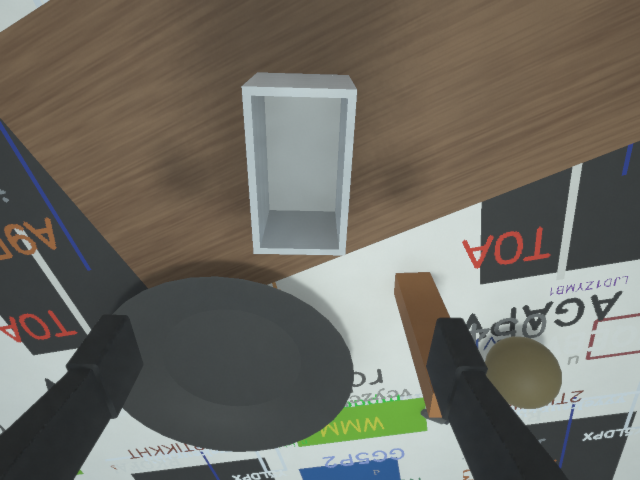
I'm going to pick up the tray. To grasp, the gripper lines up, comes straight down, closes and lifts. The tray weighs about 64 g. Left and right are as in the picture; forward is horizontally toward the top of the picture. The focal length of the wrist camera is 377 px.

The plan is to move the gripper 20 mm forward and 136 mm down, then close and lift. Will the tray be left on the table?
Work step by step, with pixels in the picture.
Open fingertips: [216, 163] and [380, 165]
Their height above the table: 7 mm
Way in: clear.
The fingers overlap it by 47 mm from their tips.
Width at the pads: 53 mm
Once gripped, the pads press on it head-on.
Weight: about 64 g
Center of mass: [301, 161], 7 mm horizontally from the middle of where it's gripped
The pads can hold that.
Answer: No
